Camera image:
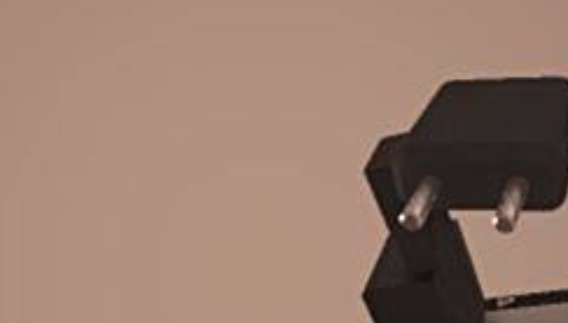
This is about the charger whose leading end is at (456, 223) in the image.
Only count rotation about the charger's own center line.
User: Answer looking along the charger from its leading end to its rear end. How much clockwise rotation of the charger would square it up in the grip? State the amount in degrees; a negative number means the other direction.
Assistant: -10

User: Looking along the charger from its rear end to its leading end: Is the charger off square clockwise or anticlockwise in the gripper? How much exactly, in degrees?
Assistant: 10° anticlockwise
